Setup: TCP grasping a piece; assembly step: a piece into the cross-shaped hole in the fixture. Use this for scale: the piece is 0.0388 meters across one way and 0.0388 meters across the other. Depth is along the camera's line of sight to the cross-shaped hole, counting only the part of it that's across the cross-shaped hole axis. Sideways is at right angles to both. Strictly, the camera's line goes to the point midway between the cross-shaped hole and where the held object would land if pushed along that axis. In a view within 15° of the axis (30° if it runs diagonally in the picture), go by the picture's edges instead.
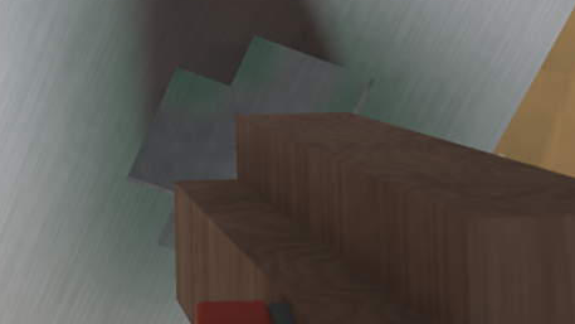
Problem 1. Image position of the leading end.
(295, 236)
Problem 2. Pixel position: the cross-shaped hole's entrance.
(262, 163)
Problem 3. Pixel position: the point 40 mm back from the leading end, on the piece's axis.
(389, 309)
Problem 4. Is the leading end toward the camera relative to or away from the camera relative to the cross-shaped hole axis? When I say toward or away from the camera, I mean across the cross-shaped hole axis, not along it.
away
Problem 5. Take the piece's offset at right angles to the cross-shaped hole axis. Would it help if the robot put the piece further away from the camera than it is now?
No
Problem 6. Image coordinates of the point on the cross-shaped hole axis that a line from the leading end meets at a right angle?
(291, 227)
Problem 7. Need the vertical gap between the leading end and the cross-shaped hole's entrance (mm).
21.2 mm
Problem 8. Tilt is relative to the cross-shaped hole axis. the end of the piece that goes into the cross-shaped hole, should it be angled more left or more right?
right
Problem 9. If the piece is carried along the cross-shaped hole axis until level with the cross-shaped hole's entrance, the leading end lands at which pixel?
(266, 171)
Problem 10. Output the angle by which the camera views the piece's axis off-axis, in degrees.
19.6°
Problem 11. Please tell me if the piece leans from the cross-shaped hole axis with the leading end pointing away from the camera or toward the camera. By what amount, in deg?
away, 17.3°
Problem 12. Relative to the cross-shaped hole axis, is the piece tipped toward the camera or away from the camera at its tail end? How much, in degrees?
toward, 17.3°
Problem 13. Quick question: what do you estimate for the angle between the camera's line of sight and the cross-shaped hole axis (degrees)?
30.5°
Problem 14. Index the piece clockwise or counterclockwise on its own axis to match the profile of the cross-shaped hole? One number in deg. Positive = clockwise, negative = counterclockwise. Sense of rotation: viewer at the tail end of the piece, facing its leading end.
21.8
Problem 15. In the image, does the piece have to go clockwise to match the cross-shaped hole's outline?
Yes.
